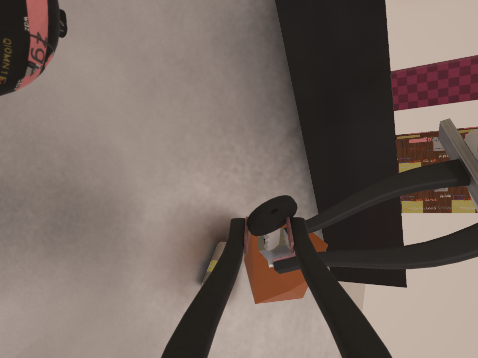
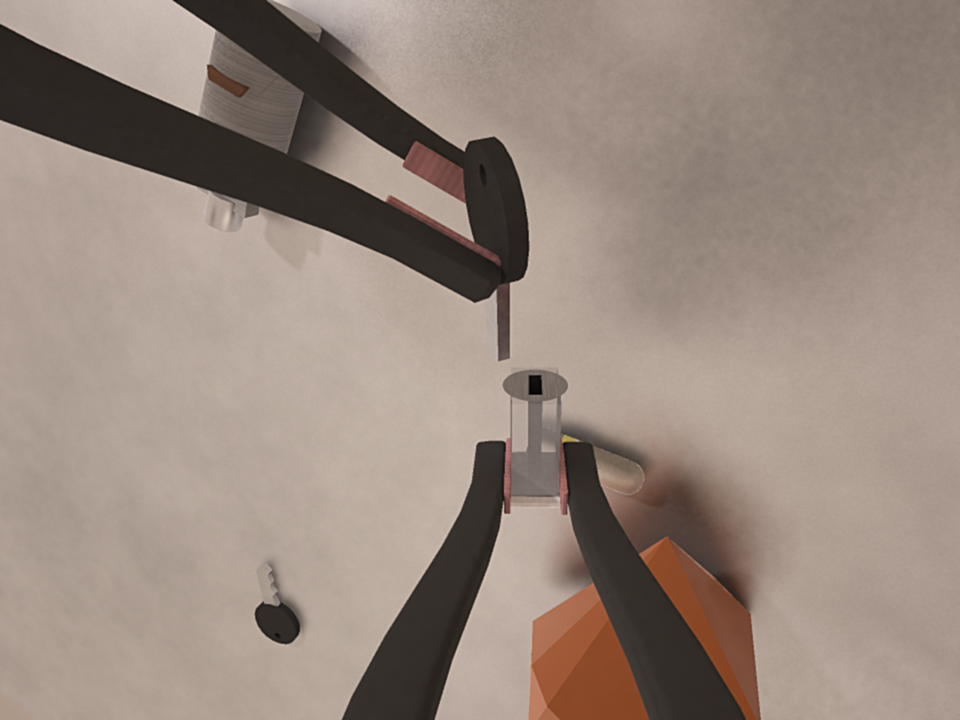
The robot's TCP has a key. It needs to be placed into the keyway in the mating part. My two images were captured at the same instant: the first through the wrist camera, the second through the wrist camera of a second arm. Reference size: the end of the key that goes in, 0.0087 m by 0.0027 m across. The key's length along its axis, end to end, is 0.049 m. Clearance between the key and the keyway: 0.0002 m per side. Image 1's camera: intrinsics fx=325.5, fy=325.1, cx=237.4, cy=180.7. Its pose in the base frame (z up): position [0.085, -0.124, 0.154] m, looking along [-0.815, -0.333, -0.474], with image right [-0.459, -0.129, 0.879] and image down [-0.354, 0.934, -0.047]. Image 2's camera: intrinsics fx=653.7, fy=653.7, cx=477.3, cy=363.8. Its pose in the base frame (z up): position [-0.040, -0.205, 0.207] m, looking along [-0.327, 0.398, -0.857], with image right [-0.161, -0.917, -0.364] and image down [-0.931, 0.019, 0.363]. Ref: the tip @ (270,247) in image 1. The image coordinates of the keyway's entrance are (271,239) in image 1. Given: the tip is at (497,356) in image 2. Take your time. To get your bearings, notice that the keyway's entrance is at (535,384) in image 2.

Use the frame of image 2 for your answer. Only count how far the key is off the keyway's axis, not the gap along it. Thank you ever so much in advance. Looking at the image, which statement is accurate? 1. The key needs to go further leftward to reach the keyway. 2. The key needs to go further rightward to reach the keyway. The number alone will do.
2

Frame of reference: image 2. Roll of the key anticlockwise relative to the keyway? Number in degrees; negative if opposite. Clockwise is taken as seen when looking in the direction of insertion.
21

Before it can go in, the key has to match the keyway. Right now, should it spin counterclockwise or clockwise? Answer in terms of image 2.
clockwise

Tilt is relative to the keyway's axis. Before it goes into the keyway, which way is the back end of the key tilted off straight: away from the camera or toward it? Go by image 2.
The back end is tilted 17° toward the camera.

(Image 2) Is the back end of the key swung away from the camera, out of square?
No

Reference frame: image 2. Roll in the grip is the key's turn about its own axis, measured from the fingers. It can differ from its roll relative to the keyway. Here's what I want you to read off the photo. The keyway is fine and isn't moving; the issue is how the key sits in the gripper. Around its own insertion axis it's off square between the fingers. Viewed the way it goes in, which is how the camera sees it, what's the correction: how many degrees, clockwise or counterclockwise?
27 degrees clockwise

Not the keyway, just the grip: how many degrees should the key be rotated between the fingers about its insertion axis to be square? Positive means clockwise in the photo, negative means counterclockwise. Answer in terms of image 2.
27°

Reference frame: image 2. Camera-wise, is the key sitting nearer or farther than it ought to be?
nearer

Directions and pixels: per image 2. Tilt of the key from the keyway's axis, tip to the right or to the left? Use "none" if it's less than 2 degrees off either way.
none

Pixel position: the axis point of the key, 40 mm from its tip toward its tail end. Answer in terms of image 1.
(272,212)

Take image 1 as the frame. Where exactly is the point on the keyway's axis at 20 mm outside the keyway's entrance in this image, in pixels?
(260,225)

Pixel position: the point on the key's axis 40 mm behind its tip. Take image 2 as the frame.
(493,193)

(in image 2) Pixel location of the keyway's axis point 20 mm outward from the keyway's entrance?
(536,302)

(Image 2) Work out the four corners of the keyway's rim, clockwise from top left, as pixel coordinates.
(528,375), (541,375), (542,395), (528,394)

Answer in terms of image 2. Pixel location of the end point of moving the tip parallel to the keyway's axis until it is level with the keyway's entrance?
(498,386)

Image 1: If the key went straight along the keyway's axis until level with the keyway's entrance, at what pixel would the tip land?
(274,252)

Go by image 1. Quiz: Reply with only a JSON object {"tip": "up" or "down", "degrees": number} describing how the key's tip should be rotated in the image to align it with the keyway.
{"tip": "up", "degrees": 2}

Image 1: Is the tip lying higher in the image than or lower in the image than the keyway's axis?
lower

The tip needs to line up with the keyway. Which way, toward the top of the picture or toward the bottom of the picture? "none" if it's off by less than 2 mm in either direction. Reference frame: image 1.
up
